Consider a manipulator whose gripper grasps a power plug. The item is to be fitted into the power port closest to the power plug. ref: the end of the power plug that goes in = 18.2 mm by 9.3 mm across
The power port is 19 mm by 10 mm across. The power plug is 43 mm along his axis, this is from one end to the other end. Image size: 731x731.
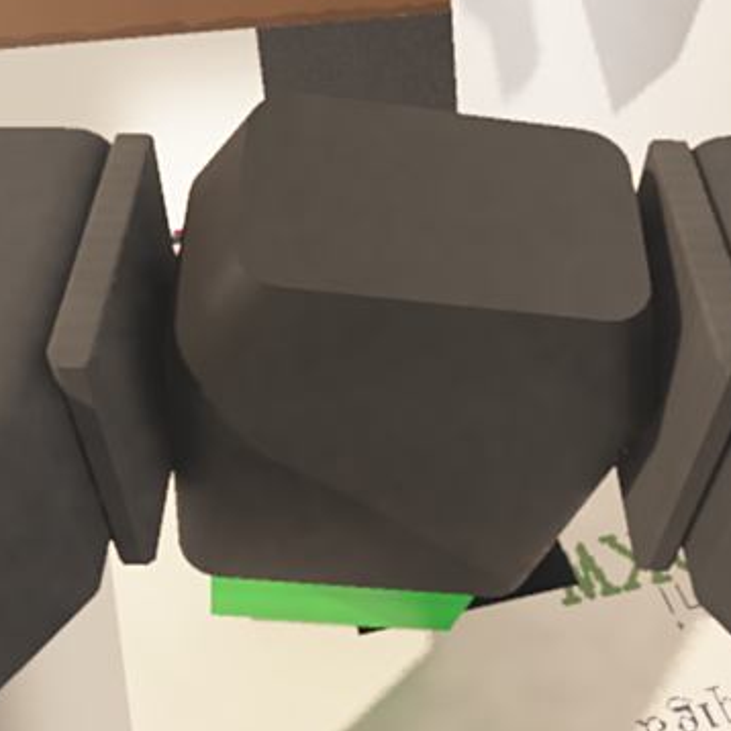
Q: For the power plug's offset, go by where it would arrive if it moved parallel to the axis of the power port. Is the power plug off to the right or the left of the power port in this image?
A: The left

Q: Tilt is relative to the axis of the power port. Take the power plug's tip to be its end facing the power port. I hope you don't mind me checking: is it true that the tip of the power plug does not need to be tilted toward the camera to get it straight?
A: No

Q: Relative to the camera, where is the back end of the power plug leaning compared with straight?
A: Toward the camera

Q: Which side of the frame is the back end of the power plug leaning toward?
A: Right

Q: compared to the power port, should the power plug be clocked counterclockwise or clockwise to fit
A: counterclockwise

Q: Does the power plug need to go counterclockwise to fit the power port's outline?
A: Yes

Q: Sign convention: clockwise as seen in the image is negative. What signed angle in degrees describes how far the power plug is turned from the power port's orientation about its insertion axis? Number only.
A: -16

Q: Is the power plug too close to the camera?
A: Yes.
